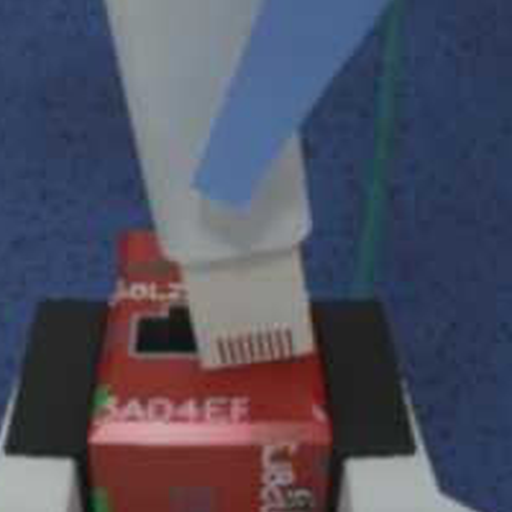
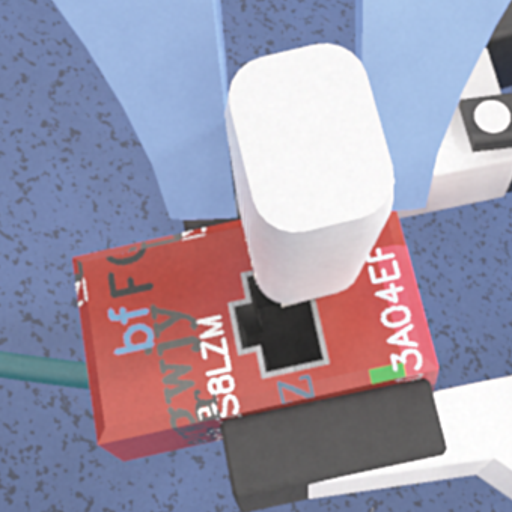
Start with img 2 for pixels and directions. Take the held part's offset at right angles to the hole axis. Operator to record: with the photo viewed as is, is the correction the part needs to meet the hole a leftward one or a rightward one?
Leftward
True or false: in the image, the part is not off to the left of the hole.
True
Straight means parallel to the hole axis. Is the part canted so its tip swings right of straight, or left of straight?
Left
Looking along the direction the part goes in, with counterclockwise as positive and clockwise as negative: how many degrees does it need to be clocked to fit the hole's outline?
-2.0°
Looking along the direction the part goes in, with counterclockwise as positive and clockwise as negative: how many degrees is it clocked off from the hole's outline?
2.0°
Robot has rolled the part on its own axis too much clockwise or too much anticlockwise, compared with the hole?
anticlockwise
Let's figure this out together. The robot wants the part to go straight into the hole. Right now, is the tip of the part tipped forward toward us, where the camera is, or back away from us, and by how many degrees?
Back away from us, 9.6 degrees.
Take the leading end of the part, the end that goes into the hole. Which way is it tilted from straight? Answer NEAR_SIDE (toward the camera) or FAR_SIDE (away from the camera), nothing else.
FAR_SIDE
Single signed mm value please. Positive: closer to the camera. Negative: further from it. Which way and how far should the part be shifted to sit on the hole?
7.0
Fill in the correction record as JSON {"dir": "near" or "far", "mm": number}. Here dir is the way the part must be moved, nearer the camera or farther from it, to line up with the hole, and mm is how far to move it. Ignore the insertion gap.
{"dir": "near", "mm": 7.0}
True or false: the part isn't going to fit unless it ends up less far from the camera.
True
